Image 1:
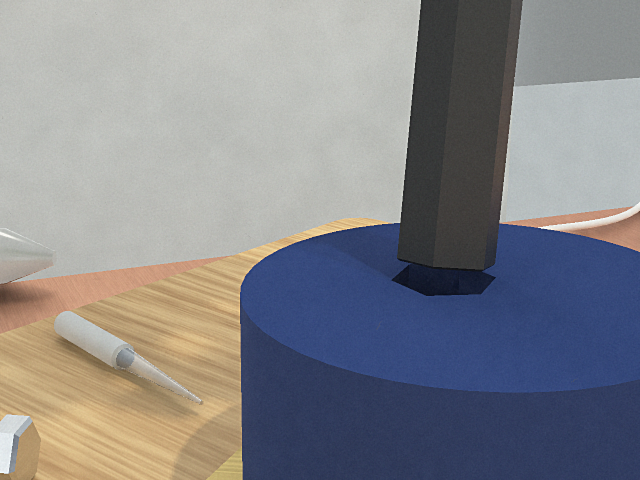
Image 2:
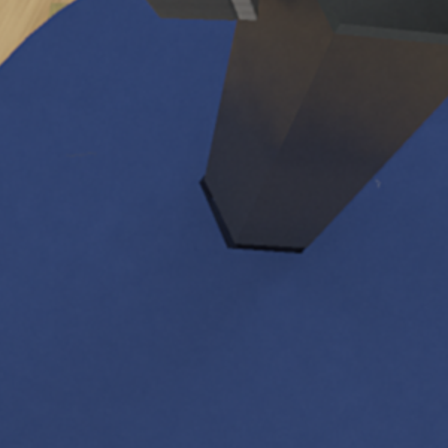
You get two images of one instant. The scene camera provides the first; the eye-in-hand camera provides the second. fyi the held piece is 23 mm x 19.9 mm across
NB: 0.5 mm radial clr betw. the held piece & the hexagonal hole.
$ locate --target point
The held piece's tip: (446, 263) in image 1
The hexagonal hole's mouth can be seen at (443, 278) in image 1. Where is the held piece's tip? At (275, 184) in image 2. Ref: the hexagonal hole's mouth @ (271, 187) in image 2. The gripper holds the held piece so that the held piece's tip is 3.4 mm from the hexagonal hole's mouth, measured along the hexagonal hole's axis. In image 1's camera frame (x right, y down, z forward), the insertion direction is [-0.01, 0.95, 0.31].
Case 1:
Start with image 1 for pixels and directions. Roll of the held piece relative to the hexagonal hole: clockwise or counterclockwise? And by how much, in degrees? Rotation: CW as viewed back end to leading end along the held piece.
counterclockwise, 2 degrees
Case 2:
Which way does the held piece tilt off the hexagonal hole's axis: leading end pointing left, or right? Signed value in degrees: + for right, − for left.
-3
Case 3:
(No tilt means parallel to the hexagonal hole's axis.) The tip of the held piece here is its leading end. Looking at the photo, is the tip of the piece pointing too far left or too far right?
It's pointing too far left.
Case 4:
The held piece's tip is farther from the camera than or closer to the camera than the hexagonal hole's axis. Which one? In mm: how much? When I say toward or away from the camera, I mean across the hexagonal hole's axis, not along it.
farther, 1 mm
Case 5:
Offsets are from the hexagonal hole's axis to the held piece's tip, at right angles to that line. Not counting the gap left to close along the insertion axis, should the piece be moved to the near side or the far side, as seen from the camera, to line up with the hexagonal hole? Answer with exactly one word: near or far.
near
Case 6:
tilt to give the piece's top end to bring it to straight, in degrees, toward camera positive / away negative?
+11°
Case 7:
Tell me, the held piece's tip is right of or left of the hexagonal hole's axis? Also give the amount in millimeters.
0 mm
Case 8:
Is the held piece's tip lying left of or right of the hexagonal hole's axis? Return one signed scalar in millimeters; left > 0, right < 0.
0
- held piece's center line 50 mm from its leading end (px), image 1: (468, 40)
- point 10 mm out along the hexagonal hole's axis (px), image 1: (445, 236)
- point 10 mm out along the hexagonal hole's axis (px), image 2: (265, 174)
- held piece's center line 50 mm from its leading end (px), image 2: (317, 105)
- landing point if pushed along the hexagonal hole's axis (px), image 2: (277, 188)
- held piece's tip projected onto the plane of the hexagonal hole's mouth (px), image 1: (445, 277)
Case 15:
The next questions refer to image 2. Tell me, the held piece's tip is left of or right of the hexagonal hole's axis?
right
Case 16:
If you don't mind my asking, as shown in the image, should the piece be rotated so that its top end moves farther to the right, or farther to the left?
Its top end should move 11° farther to the left.
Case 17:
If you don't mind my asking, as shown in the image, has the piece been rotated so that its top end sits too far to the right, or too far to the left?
Its top end sits 11° too far to the right.
